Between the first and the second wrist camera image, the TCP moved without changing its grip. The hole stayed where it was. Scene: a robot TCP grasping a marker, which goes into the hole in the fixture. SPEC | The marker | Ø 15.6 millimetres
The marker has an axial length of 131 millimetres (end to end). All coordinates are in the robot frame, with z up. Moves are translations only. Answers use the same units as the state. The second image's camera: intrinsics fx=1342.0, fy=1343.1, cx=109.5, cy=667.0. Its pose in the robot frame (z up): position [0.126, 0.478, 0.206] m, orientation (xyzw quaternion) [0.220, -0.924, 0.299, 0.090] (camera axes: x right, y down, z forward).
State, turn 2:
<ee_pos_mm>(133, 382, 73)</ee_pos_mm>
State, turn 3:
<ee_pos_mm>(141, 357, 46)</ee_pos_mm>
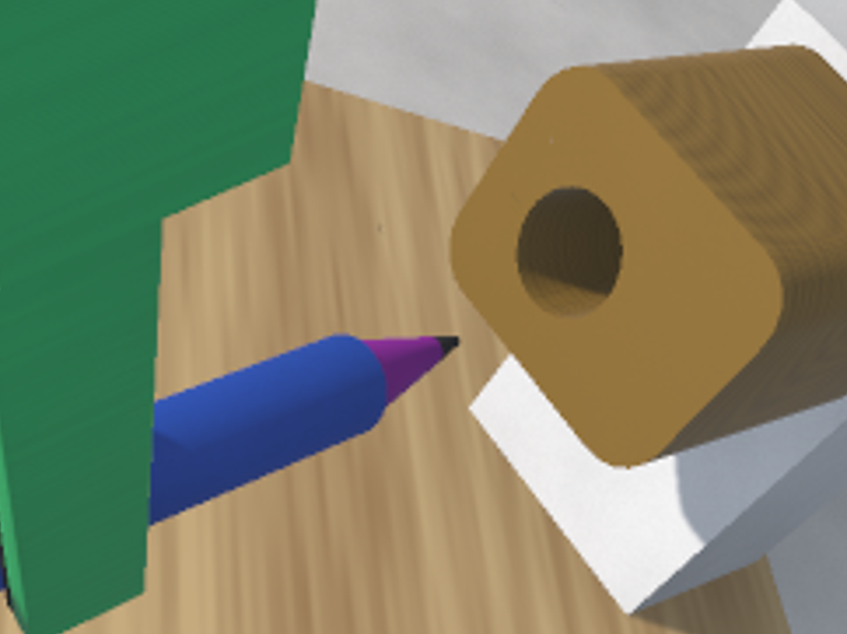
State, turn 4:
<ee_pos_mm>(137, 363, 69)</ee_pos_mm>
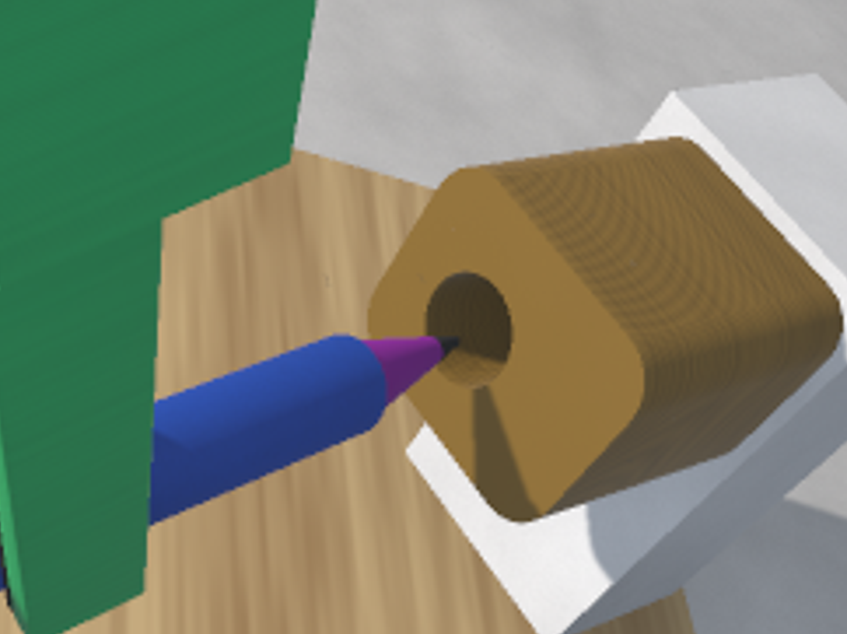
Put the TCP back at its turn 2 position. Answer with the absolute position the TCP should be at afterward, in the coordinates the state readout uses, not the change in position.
(133, 382, 73)
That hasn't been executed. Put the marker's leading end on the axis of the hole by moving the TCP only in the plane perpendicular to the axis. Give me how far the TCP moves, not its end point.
(1, -1, 0)
